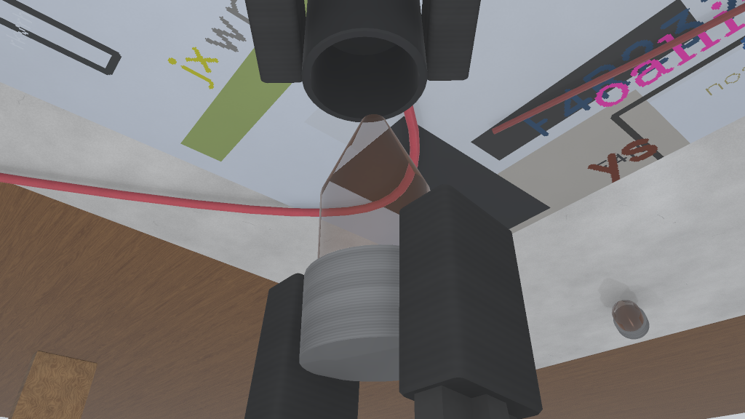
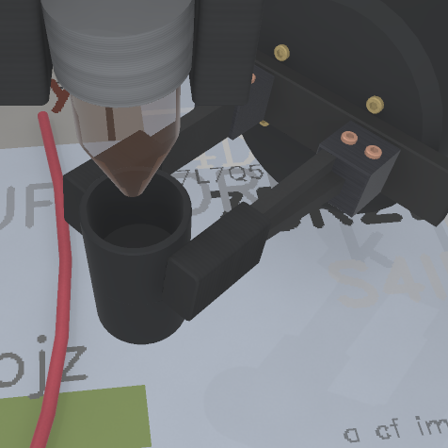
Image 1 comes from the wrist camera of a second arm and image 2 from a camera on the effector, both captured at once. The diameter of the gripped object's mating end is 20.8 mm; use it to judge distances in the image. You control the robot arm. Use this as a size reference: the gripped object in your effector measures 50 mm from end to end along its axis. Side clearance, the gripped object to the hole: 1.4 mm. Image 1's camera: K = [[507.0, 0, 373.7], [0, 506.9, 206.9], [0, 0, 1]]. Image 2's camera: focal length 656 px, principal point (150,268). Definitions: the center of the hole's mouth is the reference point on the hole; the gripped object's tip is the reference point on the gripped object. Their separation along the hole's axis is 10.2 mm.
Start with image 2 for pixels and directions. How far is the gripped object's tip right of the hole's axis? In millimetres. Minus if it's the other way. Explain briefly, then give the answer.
Tip at (132,188), hole at (135,207)
Gap along the axis ≈ 10.2 mm
Pushed straight in, it lands at (134,216)
Its miss has a component of 1.0 px left
Scale that way ≈ 4.2 px/mm
Offset = 1.0 / 4.2 = 0.2 mm
=> -0.2
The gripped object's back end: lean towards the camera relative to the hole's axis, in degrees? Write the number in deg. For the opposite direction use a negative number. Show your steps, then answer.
If it were straight, the gripped object would be seen about 40° from end-on
It's seen about 40° from end-on
Its back end leans 40 - 40 = 0°
=> 0
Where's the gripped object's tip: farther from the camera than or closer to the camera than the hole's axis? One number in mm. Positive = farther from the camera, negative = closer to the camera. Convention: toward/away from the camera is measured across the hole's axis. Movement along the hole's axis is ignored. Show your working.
Image 2: tip at (132,188), hole at (135,207)
Image 1: tip at (373,122), hole at (364,81)
Let g be the gap along the axis, d the offset away from image 2's camera, and s the offset to the right in image 2
s ≈ -0.2 mm
In image 2 it looks 4.4 mm out along the axis: 0.63 g + 0.78 d = 4.4
In image 1 it looks 8.4 mm out along the axis: 0.69 g - 0.48 d - 0.54 s = 8.4
Solving: g = 10.2 mm, d = -2.6 mm
=> -2.6
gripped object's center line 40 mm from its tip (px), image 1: (378,304)
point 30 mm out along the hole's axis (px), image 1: (366,197)
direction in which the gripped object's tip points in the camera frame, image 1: [-0.02, -0.85, 0.53]
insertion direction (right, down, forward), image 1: [-0.02, -0.85, 0.53]
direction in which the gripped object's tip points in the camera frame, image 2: [0.03, 0.55, 0.84]
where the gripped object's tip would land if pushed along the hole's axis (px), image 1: (372,87)
